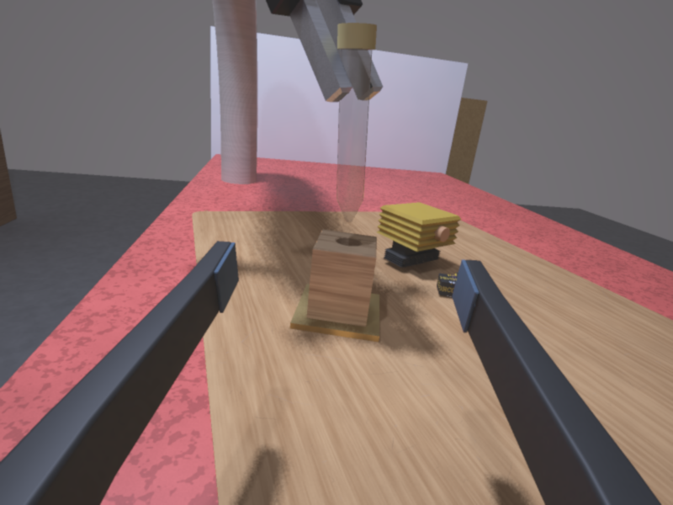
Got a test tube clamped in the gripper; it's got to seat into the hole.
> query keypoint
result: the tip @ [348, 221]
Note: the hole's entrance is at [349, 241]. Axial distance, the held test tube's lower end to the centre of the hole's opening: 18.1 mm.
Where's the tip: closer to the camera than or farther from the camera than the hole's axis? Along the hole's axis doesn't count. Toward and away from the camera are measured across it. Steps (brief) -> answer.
Tip at [348, 221], hole at [349, 241]
Gap along the axis ≈ 18.1 mm
Pushed straight in, it lands at [345, 246]
Its miss has a component of 5.9 px closer to the camera
Scale that way ≈ 0.48 px/mm
Offset = 5.9 / 0.48 = 12.3 mm
=> closer

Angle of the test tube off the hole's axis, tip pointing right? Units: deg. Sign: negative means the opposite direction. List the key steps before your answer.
Tip at [348, 221]
50 mm back along its center line: [352, 144]
If it were straight, that would be at [358, 144]
The difference has a component of 6.0 px left
At about 1.63 px/mm, that's 6.0 / 1.63 = 3.7 mm
Its rear end leans asin(3.7 / 50) = 4° that way, so its tip points right
=> +4

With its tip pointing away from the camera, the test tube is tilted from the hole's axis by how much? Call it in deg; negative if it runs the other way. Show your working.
If it were straight, the test tube would be seen about 74° from end-on
It's seen about 69° from end-on
Its rear end leans 74 - 69 = 5° closer to the camera, so its tip points farther from the camera
=> +5
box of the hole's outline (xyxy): [336, 236, 362, 245]
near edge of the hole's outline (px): [348, 245]
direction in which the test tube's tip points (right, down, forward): [-0.03, 0.91, 0.42]
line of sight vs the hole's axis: 71 degrees
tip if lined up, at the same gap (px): [352, 216]
